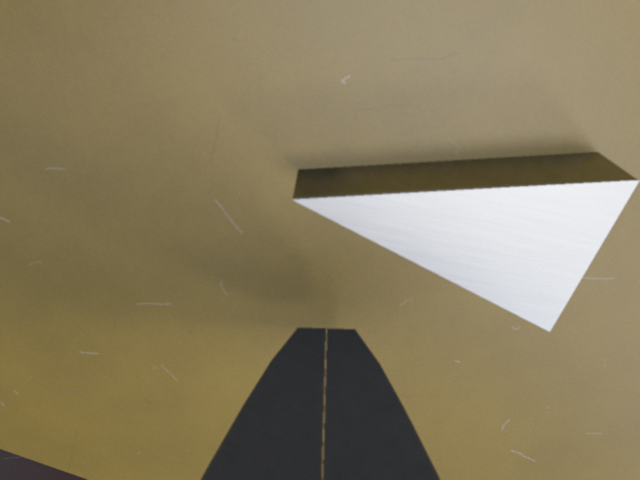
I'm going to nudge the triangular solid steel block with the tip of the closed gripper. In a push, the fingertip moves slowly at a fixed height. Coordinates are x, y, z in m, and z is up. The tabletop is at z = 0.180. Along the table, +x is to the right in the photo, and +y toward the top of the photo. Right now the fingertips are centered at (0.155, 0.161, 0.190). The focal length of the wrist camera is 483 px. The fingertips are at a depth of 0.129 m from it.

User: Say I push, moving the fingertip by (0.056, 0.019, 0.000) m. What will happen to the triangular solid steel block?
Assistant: It slides, and turns counterclockwise by about 25° (seen from above).
